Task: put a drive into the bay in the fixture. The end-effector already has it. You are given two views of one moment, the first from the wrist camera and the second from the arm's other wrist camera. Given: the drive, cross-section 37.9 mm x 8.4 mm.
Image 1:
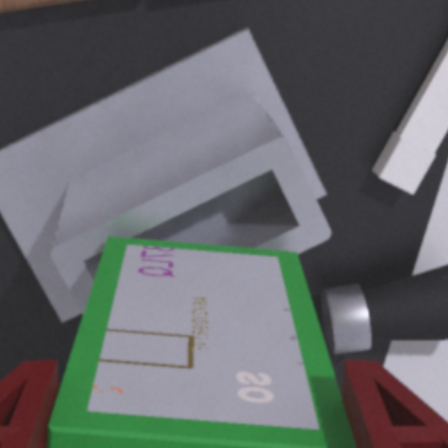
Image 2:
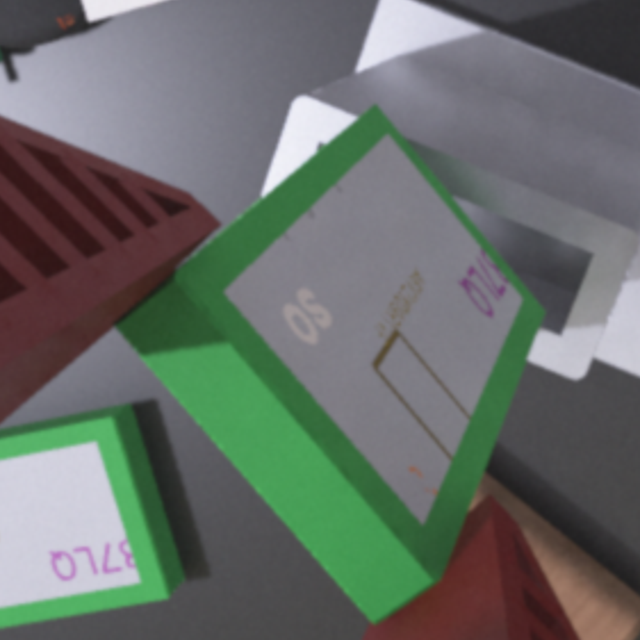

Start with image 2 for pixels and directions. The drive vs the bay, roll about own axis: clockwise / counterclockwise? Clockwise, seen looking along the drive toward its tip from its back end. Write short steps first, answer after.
Across its tip, its midline runs from (356, 123) to (521, 324)
Matched to the bay, that would run from (318, 177) to (561, 273)
So it's rolled about 31° clockwise
So: Clockwise
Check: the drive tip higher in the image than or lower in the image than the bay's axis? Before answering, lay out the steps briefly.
Tip at (439, 225), bay at (440, 239)
Gap along the axis ≈ 4.4 mm
Pushed straight in, it lands at (446, 218)
Its miss has a component of 20.5 px toward the top of the picture
Scale that way ≈ 6.77 px/mm
Offset = 20.5 / 6.77 = 3.0 mm
So: Higher
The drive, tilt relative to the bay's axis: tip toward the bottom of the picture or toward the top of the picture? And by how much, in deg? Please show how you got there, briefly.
Tip at (439, 225)
50 mm back along its center line: (354, 345)
If it were straight, that would be at (339, 321)
The difference has a component of 23.7 px toward the bottom of the picture
At about 8.69 px/mm, that's 23.7 / 8.69 = 2.7 mm
Its back end leans asin(2.7 / 50) = 3° that way, so its tip points toward the top of the picture
So: 3° up
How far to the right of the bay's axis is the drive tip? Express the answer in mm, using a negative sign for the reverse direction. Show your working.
Tip at (439, 225), bay at (440, 239)
Gap along the axis ≈ 4.4 mm
Pushed straight in, it lands at (446, 218)
Its miss has a component of 6.7 px right
Scale that way ≈ 6.79 px/mm
Offset = 6.7 / 6.79 = 1.0 mm
So: 1.0
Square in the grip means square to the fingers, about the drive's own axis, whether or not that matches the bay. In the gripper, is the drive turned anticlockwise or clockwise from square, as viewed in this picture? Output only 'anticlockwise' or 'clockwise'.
clockwise
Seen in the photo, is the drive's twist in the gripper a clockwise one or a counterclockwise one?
It's a clockwise twist.
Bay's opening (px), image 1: (191, 243)
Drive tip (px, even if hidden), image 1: (200, 263)
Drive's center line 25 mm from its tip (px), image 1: (200, 308)
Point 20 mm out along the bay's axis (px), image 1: (197, 277)
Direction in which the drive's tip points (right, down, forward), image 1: [0.00, -0.20, 0.98]
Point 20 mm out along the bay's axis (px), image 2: (406, 272)
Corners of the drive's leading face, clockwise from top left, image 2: (336, 138), (376, 107), (541, 310), (501, 339)
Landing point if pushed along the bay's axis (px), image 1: (199, 256)
